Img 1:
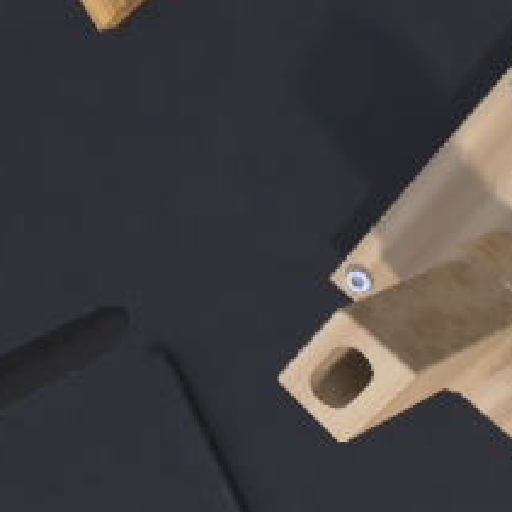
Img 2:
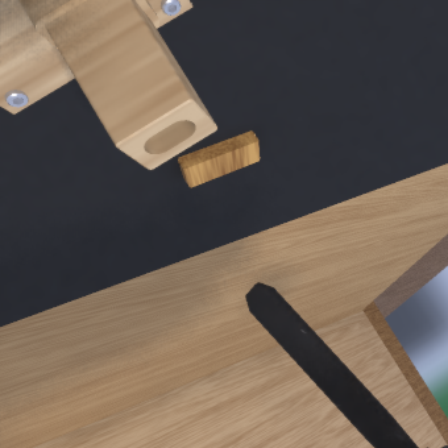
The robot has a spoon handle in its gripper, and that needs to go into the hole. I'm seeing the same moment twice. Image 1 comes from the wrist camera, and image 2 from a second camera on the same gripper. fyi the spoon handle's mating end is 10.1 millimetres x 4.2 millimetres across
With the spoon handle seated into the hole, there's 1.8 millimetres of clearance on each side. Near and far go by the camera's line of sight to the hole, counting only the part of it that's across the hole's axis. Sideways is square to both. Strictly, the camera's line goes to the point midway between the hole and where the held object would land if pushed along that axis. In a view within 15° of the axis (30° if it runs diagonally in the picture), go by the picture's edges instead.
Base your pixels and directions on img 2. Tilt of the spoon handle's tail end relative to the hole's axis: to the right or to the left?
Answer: Right
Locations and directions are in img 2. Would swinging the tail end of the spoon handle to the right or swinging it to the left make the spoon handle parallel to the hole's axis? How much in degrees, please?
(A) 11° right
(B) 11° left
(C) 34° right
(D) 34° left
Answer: B
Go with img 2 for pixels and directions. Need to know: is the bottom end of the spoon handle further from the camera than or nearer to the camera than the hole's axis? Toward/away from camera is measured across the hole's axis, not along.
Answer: Further
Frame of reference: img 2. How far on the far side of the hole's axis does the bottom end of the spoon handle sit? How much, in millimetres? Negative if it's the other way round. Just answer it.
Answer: 22.5
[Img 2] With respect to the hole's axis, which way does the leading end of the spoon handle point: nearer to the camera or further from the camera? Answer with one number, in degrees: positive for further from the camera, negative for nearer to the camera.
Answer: 2
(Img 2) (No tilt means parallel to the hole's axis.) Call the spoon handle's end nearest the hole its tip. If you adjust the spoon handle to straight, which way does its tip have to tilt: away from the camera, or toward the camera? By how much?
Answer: Toward the camera, 2 degrees
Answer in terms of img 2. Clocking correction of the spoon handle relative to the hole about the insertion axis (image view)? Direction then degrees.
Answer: CW 17 deg
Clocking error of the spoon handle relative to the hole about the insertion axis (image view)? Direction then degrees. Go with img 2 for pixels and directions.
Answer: CCW 17 deg
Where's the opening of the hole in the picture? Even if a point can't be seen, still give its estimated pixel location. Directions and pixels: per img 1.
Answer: x=340, y=377
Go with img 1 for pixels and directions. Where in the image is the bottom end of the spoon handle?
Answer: x=122, y=321
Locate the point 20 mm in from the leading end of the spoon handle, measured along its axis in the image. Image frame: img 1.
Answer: x=26, y=369
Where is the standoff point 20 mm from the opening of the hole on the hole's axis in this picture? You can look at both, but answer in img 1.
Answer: x=266, y=413
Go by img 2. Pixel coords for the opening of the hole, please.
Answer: x=170, y=137
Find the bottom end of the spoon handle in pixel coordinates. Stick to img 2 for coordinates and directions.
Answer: x=252, y=289
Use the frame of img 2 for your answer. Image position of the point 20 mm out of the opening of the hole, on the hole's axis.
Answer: x=210, y=203
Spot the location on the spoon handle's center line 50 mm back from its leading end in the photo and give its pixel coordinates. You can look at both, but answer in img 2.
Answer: x=372, y=420
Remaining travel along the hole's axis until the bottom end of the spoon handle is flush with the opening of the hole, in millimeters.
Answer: 37.2 mm
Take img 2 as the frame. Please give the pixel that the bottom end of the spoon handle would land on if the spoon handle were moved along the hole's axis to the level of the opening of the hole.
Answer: x=188, y=183
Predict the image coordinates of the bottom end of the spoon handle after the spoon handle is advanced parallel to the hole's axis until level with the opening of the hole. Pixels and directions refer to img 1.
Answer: x=265, y=265
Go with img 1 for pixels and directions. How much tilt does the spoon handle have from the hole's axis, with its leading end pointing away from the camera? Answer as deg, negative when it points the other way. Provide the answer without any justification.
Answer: -10
